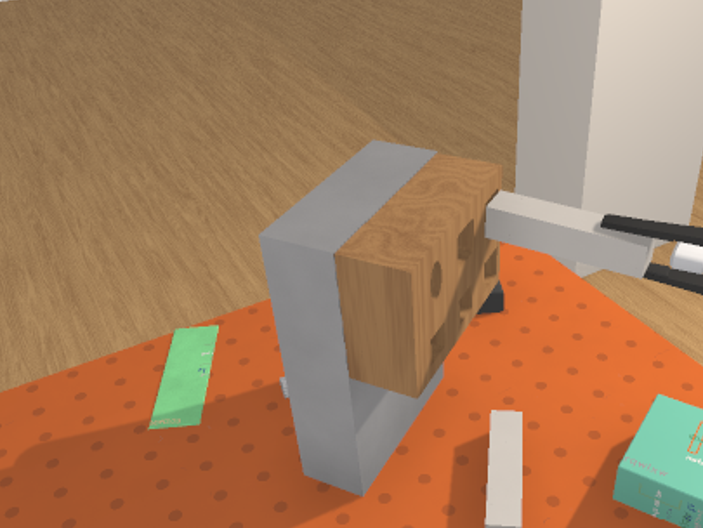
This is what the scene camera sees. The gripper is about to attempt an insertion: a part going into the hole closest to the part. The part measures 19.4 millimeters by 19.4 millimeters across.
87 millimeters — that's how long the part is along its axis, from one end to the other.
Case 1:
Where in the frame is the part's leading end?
[492, 213]
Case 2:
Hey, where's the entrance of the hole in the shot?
[491, 211]
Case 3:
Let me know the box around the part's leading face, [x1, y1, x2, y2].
[485, 190, 500, 237]
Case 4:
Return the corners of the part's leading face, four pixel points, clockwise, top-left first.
[500, 190], [499, 220], [485, 237], [486, 206]
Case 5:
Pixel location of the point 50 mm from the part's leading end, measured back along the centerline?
[580, 235]
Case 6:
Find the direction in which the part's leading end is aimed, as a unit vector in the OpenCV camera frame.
[-0.89, -0.27, 0.37]
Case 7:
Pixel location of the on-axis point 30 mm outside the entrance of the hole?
[544, 222]
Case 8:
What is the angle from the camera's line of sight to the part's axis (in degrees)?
71 degrees
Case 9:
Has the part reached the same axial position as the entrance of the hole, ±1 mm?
Yes
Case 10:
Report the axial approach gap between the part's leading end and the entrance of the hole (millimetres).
1 mm
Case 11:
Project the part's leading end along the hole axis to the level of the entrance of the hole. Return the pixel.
[491, 213]
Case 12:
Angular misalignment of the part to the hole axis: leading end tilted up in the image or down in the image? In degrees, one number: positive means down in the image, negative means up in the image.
-2
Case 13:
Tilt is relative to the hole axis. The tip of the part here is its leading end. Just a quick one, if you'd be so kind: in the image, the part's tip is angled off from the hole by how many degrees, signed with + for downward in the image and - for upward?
-2°
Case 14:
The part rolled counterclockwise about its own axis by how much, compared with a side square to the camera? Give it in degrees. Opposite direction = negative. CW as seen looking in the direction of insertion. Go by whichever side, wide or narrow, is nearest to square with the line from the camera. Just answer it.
34
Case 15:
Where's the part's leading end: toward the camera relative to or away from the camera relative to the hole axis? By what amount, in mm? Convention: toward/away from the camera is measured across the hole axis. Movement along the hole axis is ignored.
Can't tell exactly from this view: somewhere between 7 mm toward and 6 mm away. A closer look or another angle would help.
